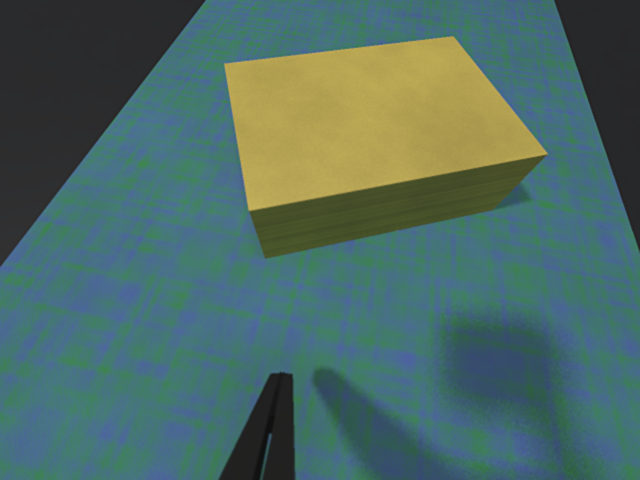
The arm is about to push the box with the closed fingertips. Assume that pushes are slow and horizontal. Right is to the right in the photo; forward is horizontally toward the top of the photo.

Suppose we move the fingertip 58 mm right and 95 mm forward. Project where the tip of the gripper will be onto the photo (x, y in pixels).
[409, 168]

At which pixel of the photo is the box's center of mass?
[365, 140]

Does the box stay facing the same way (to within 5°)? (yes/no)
no

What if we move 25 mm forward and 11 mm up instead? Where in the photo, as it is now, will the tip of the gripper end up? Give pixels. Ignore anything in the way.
[283, 300]
